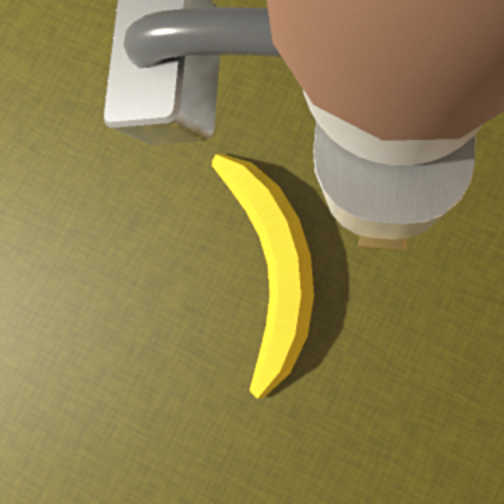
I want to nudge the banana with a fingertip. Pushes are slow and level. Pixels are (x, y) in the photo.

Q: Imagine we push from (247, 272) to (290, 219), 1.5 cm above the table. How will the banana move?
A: It slides, and turns clockwise by about 20° (seen from above).
